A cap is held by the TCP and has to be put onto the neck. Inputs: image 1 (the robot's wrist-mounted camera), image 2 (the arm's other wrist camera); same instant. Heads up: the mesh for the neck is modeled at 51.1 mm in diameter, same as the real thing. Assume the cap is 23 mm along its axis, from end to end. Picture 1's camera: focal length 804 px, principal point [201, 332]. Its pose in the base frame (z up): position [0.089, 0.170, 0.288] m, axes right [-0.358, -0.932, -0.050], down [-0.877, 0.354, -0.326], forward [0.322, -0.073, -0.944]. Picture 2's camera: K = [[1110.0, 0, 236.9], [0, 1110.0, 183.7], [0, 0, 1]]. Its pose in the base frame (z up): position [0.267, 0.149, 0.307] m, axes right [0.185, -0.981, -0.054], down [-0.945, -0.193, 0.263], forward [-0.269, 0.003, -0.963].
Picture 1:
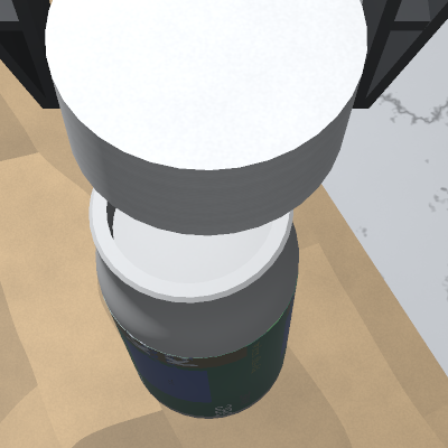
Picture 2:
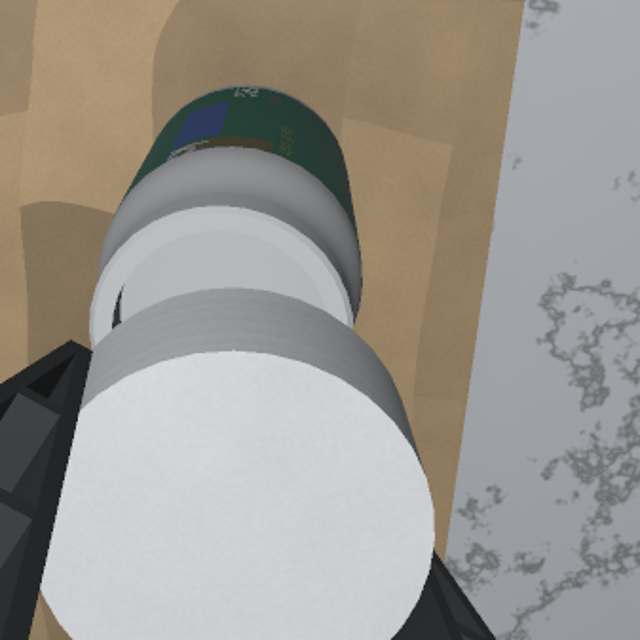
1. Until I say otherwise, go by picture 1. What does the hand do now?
Tilt the cap's tail end 3 deg left, pivoting on its leading end. Shift the cap 5.5 mm left and 0.7 mm to the far side. Then guide it straight on.
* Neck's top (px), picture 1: [190, 205]
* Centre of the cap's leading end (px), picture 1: [205, 111]
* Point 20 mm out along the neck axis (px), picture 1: [184, 162]
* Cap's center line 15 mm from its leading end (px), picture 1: [206, 62]
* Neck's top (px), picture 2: [220, 334]
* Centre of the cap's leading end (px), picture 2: [232, 452]
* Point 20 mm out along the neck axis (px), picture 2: [212, 380]
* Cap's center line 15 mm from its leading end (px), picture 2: [231, 504]
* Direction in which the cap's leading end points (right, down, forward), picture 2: [0.00, -0.27, 0.96]
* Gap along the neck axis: 39.6 mm
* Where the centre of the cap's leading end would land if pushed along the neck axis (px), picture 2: [244, 350]
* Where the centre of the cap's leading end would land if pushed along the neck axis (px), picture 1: [212, 205]

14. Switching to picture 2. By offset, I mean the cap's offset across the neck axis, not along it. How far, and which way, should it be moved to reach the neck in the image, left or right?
5.0 mm left

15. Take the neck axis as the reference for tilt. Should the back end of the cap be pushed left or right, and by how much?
Left, 3°

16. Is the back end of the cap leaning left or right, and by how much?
Right, 3°
